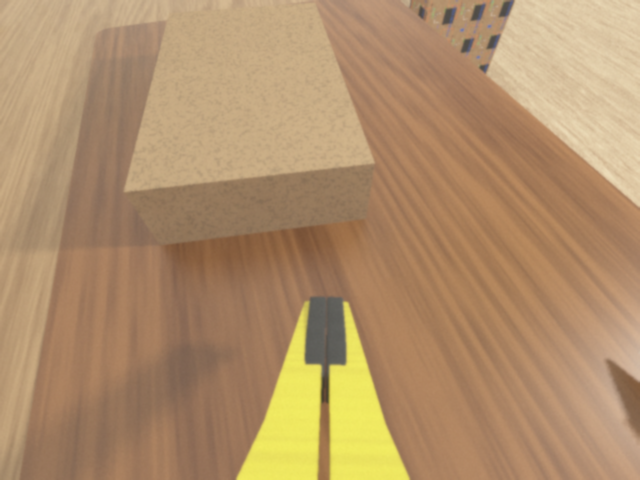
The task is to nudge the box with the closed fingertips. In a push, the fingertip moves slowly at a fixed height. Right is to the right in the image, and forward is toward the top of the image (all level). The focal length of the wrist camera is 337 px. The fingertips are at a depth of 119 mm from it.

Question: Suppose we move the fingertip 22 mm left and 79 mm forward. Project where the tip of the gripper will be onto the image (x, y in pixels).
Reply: [279, 158]

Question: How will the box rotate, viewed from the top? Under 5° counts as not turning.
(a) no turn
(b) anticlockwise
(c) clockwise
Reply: a
